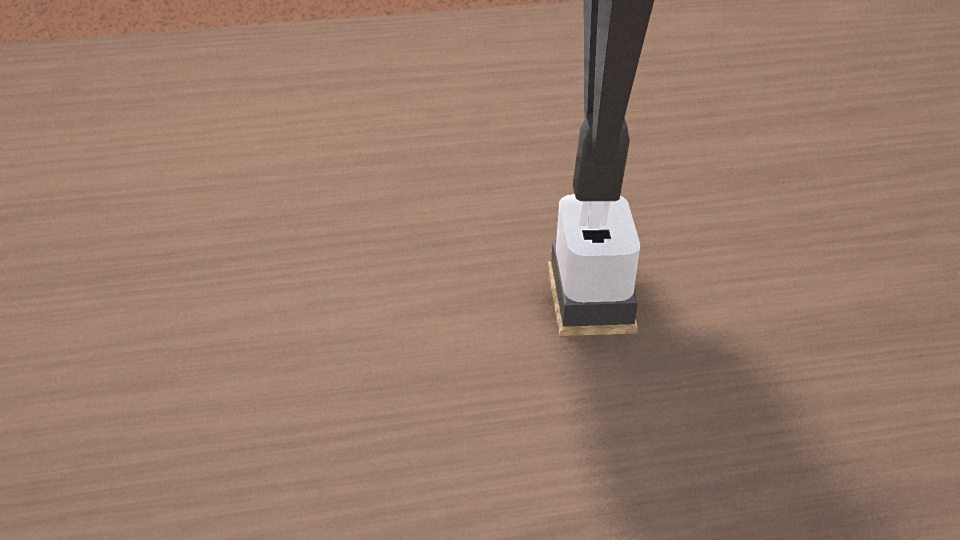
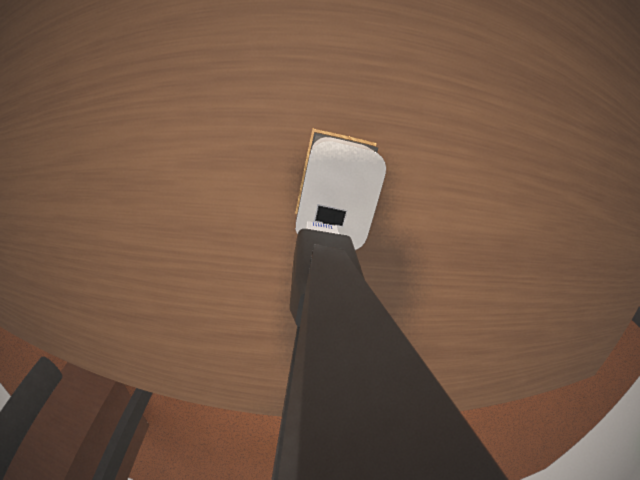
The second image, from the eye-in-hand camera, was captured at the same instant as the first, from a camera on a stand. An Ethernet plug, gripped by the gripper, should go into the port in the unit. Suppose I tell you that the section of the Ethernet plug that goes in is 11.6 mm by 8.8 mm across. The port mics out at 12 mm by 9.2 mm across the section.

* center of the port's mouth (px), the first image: [596, 234]
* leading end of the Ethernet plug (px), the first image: [591, 221]
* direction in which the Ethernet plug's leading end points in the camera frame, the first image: [-0.06, 0.77, 0.64]
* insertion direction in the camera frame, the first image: [-0.01, 0.77, 0.64]
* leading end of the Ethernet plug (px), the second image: [320, 231]
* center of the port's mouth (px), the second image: [330, 215]
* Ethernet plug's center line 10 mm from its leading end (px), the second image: [321, 242]
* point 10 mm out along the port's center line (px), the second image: [331, 224]
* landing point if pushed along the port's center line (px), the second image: [320, 222]
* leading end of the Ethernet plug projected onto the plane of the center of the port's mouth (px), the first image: [589, 240]

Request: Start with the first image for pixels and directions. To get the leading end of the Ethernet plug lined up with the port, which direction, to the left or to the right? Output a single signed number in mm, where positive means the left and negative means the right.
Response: -3

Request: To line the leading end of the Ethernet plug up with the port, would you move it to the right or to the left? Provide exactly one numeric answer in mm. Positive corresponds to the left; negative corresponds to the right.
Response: -3

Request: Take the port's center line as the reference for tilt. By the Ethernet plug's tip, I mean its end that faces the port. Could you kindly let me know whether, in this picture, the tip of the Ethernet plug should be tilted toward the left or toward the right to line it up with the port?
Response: The tip should be tilted toward the right.

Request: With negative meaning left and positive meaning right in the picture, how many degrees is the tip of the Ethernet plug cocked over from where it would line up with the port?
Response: -3°

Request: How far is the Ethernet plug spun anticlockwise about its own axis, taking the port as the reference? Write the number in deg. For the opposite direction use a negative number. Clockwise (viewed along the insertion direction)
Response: 1

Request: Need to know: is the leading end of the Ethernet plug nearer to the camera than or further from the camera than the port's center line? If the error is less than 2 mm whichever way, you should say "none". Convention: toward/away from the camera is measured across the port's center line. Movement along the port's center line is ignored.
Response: nearer

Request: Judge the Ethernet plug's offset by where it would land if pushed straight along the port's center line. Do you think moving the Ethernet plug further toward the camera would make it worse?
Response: Yes
